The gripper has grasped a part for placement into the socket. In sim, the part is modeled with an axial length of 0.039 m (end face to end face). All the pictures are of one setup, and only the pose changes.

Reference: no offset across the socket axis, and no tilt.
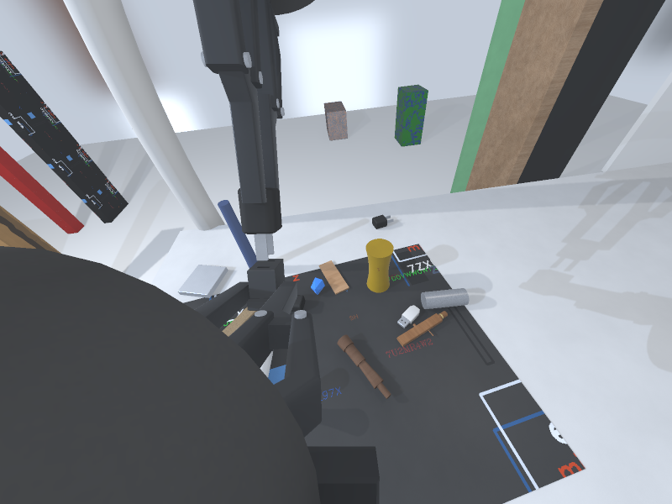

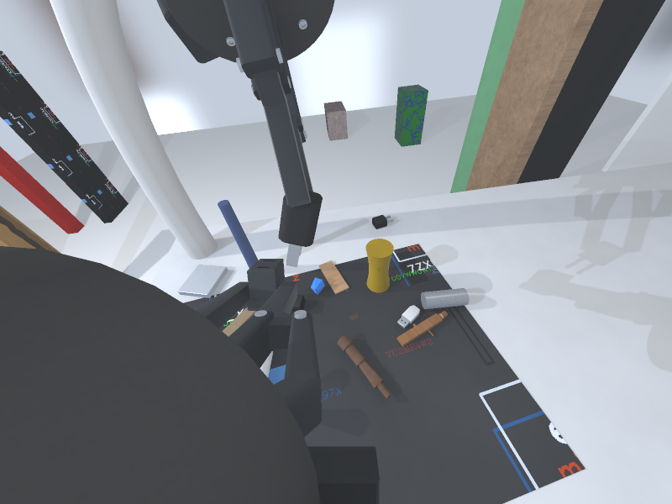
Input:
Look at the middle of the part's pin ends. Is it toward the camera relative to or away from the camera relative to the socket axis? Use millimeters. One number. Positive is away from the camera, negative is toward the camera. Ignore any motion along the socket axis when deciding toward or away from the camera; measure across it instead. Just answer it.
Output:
-5

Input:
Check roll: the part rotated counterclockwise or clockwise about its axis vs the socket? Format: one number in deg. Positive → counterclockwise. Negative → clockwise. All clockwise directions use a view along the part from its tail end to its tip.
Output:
0

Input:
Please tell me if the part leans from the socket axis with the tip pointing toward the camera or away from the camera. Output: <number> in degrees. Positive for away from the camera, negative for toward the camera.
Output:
18

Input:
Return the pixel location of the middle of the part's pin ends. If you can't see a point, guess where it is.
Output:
(293, 259)

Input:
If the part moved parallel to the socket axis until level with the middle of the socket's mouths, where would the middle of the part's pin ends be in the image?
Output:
(293, 264)

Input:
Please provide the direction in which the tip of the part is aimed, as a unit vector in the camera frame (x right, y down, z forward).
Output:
[-0.24, 0.85, 0.48]

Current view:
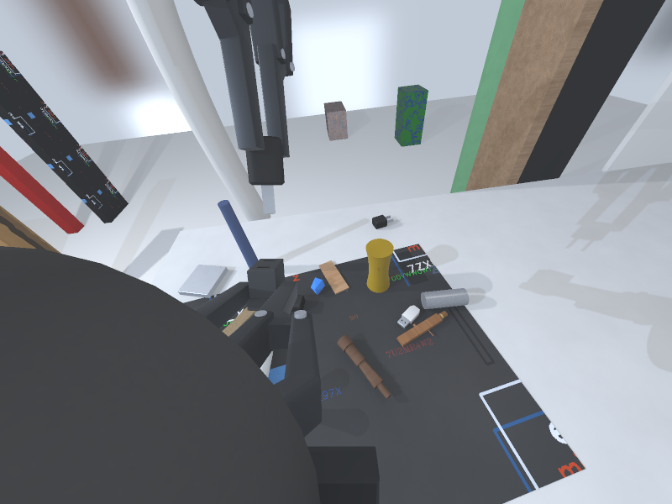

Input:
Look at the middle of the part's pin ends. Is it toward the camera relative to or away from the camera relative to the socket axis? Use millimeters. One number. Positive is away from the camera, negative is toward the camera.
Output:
4

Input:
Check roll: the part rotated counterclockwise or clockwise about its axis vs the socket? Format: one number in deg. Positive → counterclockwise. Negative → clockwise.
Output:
14

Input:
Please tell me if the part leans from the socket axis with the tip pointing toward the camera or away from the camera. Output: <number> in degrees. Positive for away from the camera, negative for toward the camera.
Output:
0

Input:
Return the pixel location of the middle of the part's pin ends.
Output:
(269, 213)

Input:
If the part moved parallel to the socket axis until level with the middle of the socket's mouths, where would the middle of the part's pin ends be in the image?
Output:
(273, 261)

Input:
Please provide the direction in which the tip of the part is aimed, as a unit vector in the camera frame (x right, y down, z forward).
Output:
[0.01, 0.97, 0.25]

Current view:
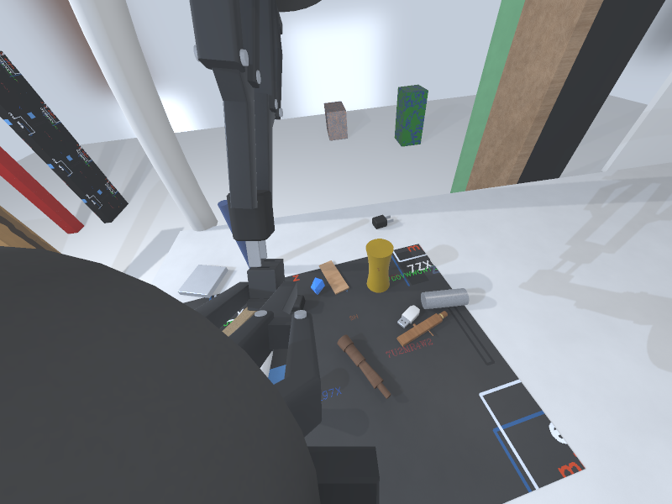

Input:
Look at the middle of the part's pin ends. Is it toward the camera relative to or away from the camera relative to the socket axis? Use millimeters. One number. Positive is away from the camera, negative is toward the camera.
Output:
-3

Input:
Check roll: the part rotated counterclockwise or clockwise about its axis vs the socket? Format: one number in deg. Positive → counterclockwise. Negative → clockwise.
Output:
1

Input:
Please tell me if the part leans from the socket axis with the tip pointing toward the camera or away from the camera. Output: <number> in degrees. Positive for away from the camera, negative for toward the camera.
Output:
5

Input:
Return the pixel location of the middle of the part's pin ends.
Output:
(258, 262)

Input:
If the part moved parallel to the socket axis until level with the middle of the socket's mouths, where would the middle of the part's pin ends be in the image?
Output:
(259, 266)

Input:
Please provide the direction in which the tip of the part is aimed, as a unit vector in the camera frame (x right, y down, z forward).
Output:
[0.00, 0.94, 0.33]

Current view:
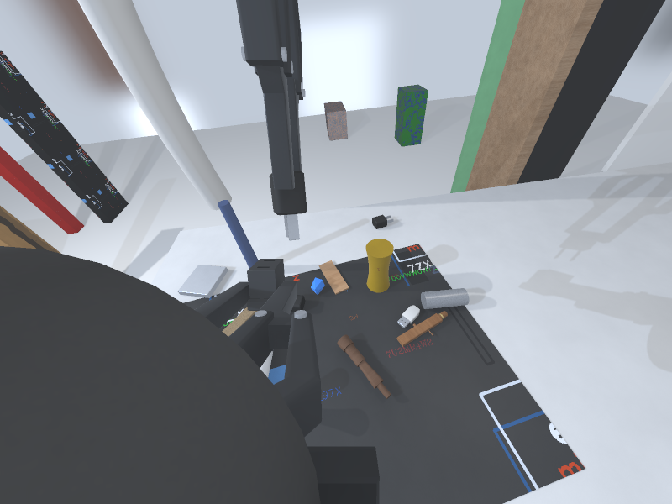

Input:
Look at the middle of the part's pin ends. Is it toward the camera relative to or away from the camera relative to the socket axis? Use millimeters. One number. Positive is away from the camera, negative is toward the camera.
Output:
9

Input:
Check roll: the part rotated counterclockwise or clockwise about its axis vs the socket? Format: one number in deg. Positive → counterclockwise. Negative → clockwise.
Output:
19

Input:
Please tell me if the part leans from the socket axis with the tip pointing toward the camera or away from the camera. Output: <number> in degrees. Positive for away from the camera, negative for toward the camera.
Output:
-1

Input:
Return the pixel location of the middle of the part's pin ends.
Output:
(292, 238)

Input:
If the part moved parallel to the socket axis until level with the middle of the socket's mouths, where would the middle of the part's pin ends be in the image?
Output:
(293, 257)

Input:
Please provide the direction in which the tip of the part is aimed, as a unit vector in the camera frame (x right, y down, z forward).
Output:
[0.05, 0.97, 0.25]

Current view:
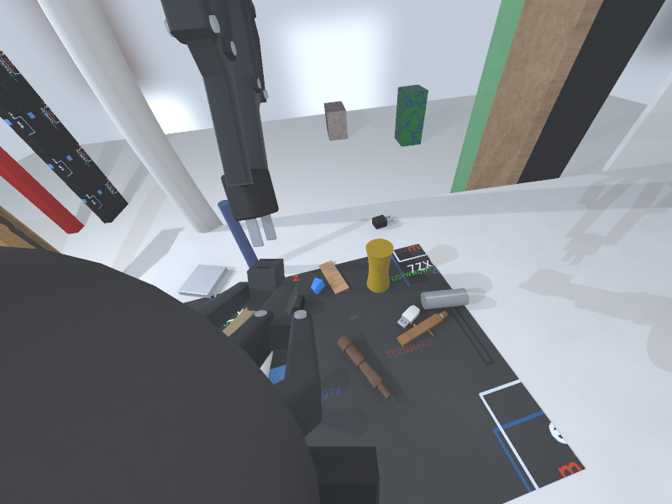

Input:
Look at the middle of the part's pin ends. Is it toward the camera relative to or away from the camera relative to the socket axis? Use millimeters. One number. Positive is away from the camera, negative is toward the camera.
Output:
-2

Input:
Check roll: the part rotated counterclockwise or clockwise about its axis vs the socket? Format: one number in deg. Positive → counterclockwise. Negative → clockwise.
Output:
-20

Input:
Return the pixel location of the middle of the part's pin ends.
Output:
(265, 243)

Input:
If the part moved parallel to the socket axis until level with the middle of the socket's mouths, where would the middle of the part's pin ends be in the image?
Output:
(267, 264)

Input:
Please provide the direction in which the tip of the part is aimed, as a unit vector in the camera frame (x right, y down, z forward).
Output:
[0.19, 0.94, 0.28]

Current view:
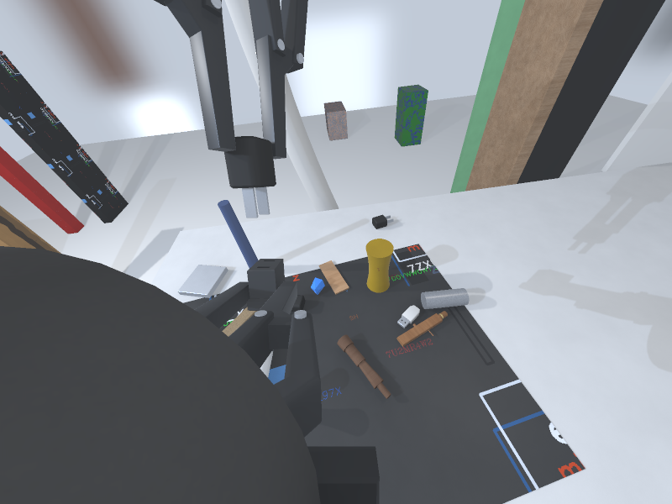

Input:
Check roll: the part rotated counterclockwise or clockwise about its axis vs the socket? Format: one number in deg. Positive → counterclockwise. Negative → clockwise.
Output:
-14

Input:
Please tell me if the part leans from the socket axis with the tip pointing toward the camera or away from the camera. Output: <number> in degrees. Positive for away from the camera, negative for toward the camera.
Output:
2

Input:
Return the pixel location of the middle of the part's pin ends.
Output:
(258, 216)

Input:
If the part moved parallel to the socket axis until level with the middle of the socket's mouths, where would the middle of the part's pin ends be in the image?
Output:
(263, 264)

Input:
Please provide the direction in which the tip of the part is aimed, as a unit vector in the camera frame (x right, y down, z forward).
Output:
[0.04, 0.96, 0.29]

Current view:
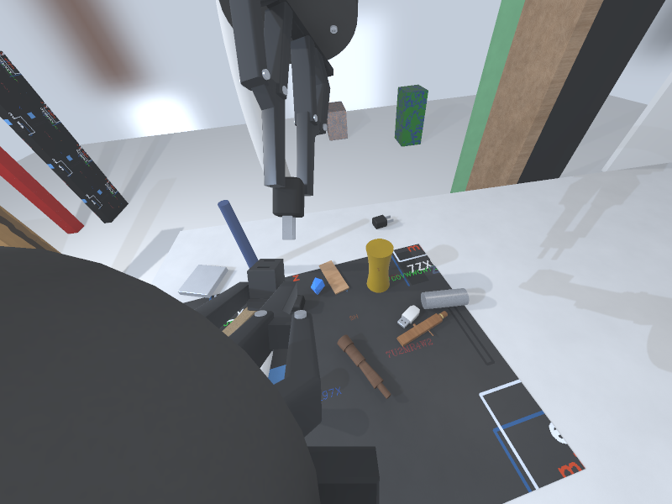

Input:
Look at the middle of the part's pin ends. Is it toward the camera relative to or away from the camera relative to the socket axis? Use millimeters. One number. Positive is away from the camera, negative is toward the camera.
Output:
20

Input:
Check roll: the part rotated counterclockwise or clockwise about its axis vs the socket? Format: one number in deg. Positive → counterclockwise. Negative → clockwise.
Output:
0

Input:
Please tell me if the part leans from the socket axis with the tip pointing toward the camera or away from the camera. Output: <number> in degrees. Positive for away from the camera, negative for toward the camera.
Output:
-10

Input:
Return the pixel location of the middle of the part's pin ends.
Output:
(289, 239)

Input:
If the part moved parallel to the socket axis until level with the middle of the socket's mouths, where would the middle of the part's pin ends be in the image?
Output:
(290, 253)

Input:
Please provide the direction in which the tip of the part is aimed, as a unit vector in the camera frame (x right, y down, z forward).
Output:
[-0.01, 1.00, 0.06]
